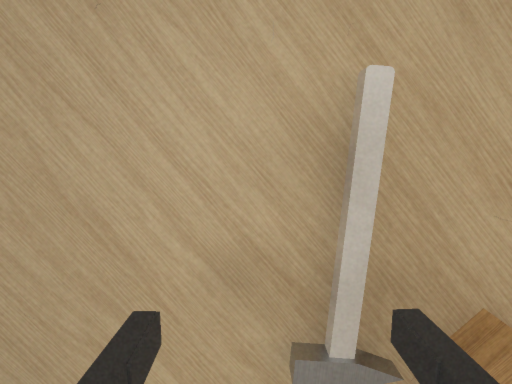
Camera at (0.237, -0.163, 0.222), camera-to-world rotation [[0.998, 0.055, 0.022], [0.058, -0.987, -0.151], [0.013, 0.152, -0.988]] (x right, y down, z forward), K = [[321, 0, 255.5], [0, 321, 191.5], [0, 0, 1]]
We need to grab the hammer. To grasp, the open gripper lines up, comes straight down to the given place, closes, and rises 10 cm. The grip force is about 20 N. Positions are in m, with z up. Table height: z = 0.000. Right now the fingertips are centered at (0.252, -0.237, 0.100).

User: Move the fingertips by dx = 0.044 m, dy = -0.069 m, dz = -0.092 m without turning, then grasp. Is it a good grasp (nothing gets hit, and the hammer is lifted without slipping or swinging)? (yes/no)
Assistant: yes

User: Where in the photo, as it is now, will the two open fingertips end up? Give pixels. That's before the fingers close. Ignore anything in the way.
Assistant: (255, 345) and (384, 344)

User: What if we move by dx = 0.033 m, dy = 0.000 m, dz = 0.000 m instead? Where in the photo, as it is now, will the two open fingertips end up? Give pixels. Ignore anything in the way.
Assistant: (240, 331) and (468, 329)

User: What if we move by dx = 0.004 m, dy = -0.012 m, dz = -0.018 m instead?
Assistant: (179, 329) and (379, 328)

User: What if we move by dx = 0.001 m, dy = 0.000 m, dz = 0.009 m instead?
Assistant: (158, 340) and (404, 337)
